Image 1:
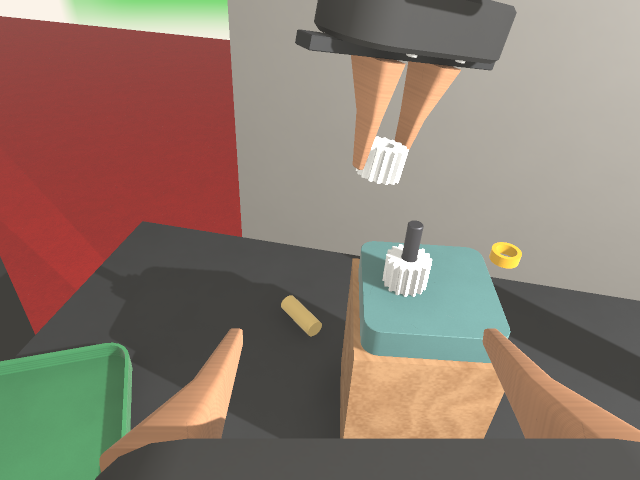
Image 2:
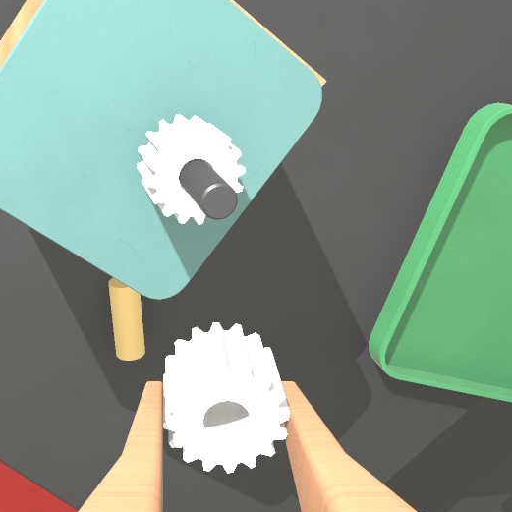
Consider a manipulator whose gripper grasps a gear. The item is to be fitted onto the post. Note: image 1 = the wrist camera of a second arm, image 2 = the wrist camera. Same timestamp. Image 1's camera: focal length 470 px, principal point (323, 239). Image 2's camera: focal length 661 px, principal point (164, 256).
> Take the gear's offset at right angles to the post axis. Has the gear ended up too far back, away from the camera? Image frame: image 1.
Yes
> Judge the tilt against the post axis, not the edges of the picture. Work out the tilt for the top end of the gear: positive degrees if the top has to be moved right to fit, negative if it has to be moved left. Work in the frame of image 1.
-7.8°
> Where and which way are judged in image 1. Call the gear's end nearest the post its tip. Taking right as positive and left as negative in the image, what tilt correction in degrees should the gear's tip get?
7.8°
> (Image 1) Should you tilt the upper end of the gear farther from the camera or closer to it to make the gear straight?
closer
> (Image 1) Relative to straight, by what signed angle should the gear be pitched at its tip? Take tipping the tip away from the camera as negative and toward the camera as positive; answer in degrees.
-7.3°
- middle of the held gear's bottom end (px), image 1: (377, 175)
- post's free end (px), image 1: (415, 224)
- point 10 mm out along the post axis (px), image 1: (419, 207)
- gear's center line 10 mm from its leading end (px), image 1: (382, 158)
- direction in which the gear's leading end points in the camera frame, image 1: [-0.21, 0.84, 0.49]
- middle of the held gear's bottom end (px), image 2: (219, 372)
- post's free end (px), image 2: (219, 202)
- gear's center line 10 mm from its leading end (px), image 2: (223, 398)
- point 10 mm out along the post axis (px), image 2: (232, 216)
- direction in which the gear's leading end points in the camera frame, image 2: [0.00, -0.36, 0.93]
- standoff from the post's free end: 11.4 mm
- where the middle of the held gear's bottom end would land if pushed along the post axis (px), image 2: (207, 347)
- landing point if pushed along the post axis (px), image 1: (375, 193)
